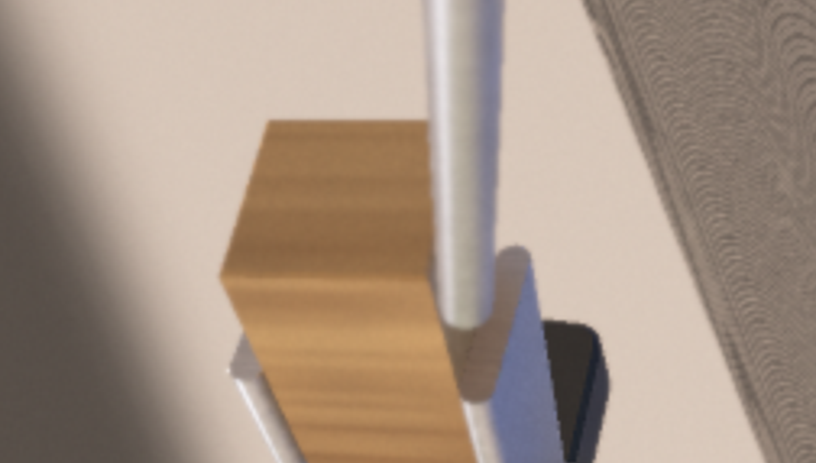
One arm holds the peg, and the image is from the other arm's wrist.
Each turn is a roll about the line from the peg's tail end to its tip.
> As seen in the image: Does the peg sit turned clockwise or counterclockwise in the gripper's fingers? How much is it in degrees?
counterclockwise, 4°
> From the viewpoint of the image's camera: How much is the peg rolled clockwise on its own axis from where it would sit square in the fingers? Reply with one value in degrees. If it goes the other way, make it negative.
-4
